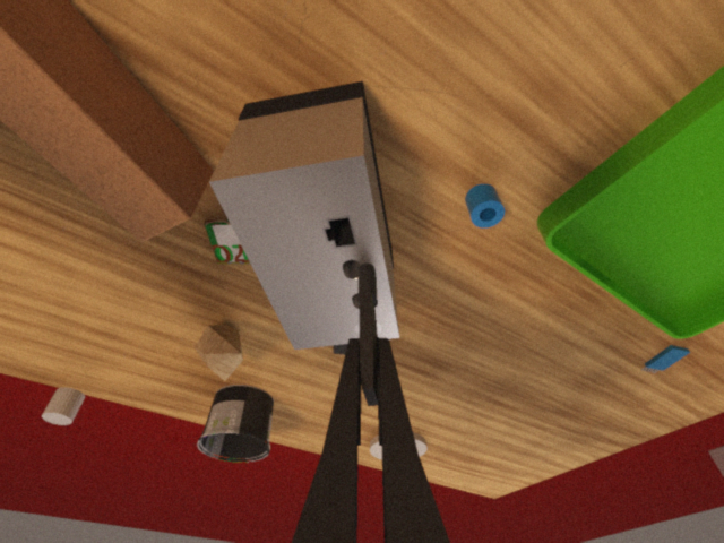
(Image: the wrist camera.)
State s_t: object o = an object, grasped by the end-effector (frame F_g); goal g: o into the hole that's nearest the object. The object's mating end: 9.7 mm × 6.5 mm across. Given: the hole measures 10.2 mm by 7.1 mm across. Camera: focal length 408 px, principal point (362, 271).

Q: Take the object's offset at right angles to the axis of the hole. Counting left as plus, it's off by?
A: -5.8 mm
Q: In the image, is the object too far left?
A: No
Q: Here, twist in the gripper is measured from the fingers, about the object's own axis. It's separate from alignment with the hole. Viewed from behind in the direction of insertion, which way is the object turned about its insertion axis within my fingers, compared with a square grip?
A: Anticlockwise
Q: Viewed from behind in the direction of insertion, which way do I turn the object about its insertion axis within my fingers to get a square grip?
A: Clockwise
